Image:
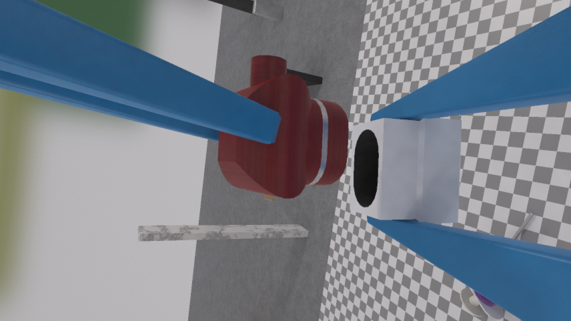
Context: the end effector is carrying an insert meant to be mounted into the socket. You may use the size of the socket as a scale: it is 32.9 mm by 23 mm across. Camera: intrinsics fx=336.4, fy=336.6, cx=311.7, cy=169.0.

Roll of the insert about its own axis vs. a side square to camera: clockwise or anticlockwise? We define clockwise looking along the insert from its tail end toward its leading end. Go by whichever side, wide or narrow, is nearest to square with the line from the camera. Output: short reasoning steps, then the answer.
Across its leading end, its midline runs from (329, 182) to (332, 105)
Square to the camera, that would run from (327, 182) to (334, 105)
So it's rolled about 4° anticlockwise
Answer: Anticlockwise

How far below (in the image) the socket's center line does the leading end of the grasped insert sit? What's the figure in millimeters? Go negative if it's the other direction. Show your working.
Leading end at (330, 143), socket at (365, 168)
Gap along the axis ≈ 20.0 mm
Pushed straight in, it lands at (378, 146)
Its miss has a component of 22.3 px toward the top of the picture
Scale that way ≈ 2.47 px/mm
Offset = 22.3 / 2.47 = 9.0 mm
Answer: -9.0

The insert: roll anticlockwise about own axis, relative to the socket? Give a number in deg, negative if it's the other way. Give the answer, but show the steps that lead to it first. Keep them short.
Across its leading end, its midline runs from (329, 182) to (332, 105)
Matched to the socket, that would run from (329, 182) to (331, 105)
So it's rolled about 1° clockwise
Answer: -1

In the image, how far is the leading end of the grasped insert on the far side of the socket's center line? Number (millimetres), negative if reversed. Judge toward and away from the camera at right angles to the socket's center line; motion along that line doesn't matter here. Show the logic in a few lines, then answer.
Leading end at (330, 143), socket at (365, 168)
Gap along the axis ≈ 20.0 mm
Pushed straight in, it lands at (378, 146)
Its miss has a component of 12.7 px nearer to the camera
Scale that way ≈ 1.15 px/mm
Offset = 12.7 / 1.15 = 11.0 mm
Answer: -11.0

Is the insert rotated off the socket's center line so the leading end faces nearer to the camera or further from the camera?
Further

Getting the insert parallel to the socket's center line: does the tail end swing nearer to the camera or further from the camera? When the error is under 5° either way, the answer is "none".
Further
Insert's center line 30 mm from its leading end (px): (256, 137)
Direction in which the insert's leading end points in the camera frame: [0.82, 0.02, 0.57]
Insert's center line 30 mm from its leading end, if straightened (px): (249, 139)
